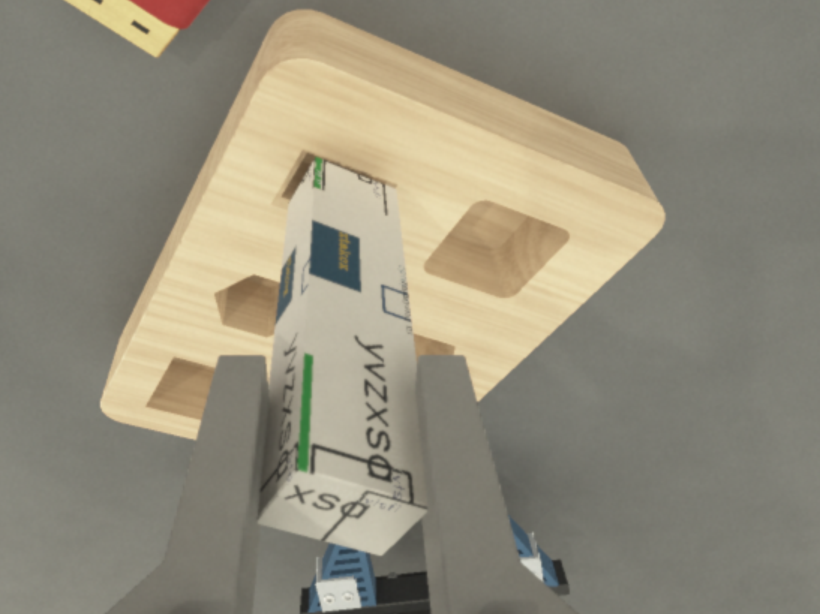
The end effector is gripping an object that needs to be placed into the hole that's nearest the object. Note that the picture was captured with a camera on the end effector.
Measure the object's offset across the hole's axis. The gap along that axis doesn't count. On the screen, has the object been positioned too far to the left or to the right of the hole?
It has been positioned too far to the right.
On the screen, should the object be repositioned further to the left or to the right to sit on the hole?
It should be repositioned further to the left.
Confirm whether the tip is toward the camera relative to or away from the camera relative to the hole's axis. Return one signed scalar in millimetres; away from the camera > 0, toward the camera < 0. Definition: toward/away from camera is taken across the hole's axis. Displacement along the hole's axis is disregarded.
-5
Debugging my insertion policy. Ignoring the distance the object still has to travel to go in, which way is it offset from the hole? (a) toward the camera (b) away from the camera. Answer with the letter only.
a
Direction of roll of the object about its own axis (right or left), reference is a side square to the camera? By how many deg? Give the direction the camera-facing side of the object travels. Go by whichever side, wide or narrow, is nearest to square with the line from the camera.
27° right
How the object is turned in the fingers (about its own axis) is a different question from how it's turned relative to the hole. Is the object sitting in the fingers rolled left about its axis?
no
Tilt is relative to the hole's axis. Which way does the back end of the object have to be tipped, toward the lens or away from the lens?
Away from the lens
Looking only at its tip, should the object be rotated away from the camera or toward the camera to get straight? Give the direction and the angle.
Toward the camera, 4°
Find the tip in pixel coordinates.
[342, 195]
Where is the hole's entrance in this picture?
[333, 194]
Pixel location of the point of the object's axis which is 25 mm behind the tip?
[342, 268]
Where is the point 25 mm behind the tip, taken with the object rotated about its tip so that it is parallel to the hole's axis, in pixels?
[343, 274]
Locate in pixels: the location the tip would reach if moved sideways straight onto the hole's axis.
[333, 209]
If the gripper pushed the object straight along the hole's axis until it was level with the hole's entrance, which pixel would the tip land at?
[341, 181]
